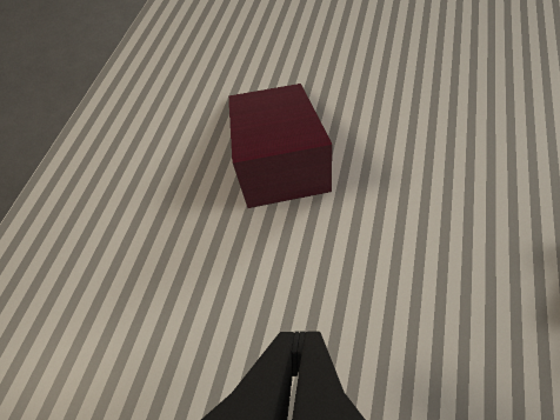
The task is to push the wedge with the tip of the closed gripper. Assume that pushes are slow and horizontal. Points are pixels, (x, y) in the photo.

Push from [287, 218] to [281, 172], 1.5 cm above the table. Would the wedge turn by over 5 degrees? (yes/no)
no
